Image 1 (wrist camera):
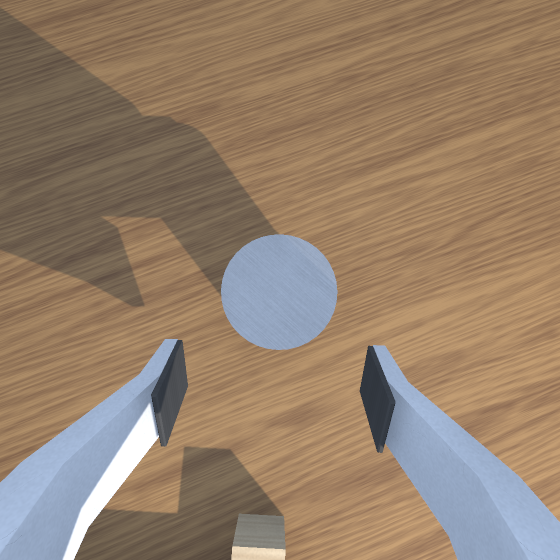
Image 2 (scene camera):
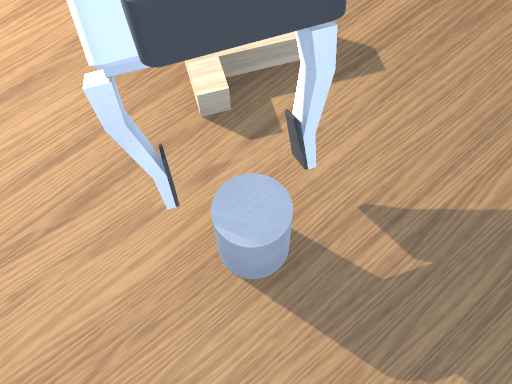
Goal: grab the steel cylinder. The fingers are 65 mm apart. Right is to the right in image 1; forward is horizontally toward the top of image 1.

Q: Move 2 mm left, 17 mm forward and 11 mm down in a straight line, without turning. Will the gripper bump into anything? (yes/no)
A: no
